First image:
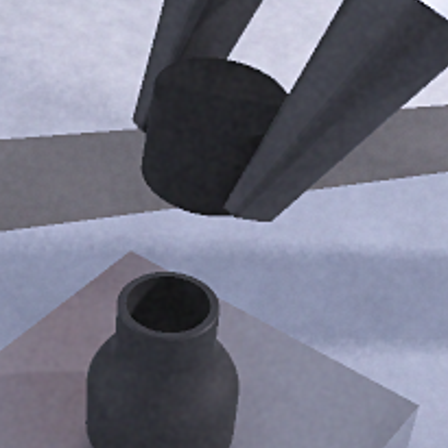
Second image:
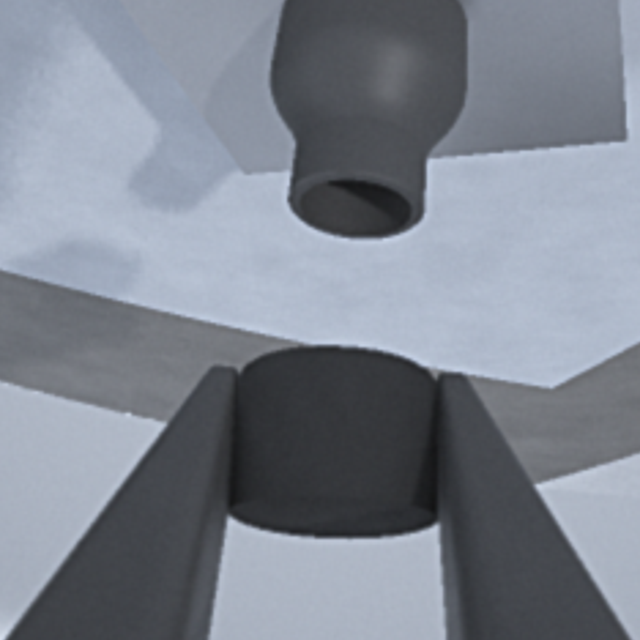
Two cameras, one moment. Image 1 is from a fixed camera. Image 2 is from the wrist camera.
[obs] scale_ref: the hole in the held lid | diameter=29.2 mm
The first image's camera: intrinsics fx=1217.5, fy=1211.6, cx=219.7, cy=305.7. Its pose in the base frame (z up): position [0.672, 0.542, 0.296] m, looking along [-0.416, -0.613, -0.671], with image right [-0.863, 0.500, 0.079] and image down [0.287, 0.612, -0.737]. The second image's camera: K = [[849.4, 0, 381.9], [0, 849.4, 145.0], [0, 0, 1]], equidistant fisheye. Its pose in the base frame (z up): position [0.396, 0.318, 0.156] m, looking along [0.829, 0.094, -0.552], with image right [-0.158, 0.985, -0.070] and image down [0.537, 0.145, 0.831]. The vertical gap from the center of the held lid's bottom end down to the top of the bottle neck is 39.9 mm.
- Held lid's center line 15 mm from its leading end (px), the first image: [216, 127]
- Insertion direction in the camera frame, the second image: [0.07, -0.83, 0.55]
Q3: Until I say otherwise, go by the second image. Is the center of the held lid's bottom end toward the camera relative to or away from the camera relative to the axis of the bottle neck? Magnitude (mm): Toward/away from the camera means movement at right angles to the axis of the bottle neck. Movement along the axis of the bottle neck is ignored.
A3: 9.5 mm toward
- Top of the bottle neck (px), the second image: [355, 209]
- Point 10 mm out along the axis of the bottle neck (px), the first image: [170, 276]
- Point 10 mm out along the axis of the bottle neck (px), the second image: [351, 253]
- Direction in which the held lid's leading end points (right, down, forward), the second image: [0.01, -0.80, 0.61]
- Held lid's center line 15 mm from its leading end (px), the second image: [334, 466]
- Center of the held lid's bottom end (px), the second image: [337, 383]
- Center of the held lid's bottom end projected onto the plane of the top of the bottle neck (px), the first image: [196, 291]
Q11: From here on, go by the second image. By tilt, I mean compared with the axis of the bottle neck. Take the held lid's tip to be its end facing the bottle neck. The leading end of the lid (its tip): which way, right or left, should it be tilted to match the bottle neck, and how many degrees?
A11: Right, 3°
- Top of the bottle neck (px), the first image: [168, 303]
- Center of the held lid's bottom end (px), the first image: [207, 175]
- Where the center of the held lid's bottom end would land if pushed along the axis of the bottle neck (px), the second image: [356, 185]
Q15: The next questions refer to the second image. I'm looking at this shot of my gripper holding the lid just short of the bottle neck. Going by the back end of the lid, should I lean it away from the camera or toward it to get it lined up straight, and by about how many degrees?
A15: Away from the camera, 4°
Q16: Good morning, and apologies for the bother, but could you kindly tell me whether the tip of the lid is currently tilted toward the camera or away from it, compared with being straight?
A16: Away
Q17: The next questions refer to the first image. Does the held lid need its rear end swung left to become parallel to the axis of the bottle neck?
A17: Yes
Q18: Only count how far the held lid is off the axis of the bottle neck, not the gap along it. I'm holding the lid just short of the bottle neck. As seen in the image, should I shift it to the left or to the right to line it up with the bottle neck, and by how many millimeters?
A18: To the left, 7.5 mm
